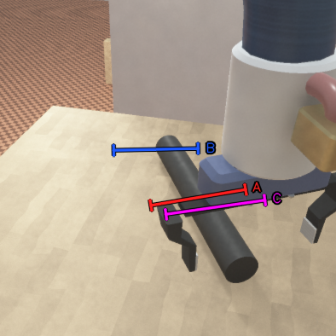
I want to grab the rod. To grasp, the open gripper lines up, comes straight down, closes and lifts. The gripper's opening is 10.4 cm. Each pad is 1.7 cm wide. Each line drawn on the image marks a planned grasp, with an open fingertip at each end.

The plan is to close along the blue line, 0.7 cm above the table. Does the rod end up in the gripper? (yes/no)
no
